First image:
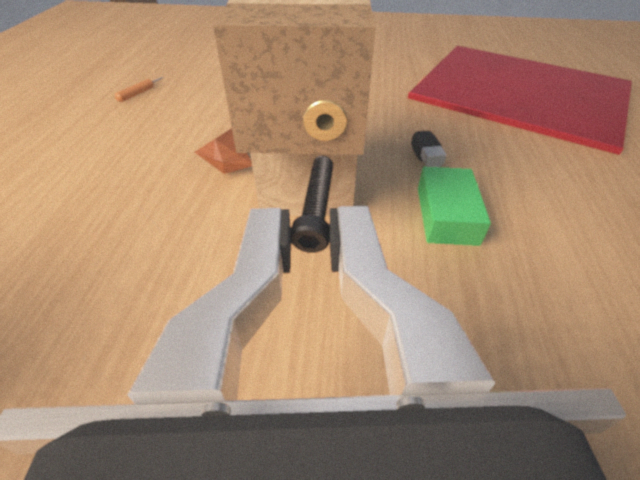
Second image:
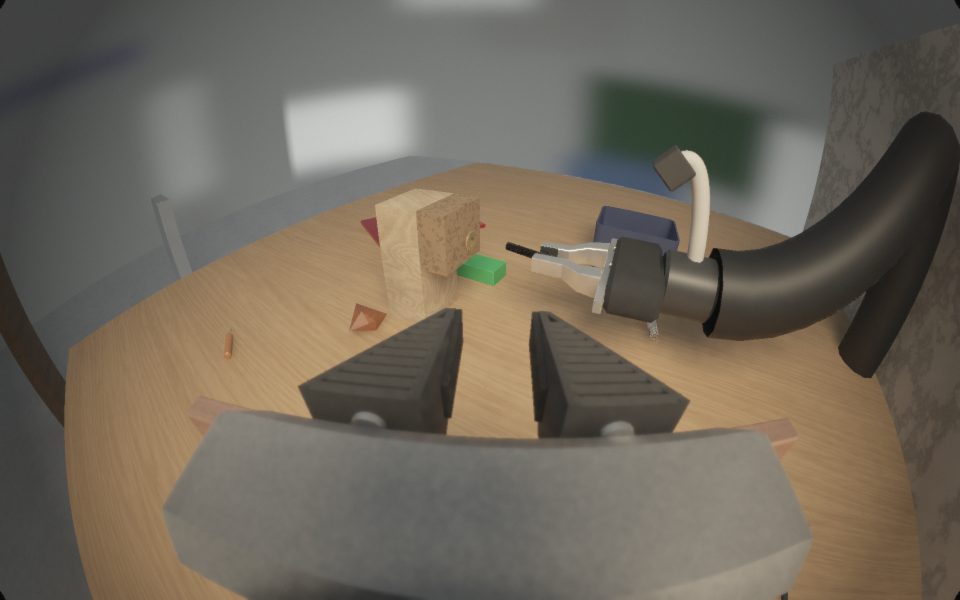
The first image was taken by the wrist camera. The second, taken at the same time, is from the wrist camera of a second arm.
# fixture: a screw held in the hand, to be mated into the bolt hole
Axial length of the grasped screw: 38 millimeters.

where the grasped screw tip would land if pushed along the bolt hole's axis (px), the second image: (471, 238)
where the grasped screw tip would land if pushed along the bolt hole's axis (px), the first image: (324, 115)
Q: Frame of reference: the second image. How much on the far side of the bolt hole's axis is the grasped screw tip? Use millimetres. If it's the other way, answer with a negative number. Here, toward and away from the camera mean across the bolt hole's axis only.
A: -2
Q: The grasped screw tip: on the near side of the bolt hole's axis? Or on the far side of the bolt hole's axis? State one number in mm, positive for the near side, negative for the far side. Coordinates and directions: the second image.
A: 2
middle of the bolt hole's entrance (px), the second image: (471, 241)
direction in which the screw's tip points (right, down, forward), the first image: [0.12, -0.76, 0.64]
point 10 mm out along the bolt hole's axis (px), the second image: (481, 243)
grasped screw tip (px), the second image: (507, 245)
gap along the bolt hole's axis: 36 mm
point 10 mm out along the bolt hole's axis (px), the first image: (324, 134)
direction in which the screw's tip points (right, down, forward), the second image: [-0.83, -0.35, 0.44]
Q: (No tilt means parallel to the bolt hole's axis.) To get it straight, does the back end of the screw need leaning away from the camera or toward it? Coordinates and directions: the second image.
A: Away from the camera
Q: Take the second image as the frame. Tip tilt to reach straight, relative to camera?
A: 4° toward the camera.
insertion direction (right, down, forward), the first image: [0.02, -0.72, 0.69]
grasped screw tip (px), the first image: (323, 163)
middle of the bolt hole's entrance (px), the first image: (325, 122)
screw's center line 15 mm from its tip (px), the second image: (522, 250)
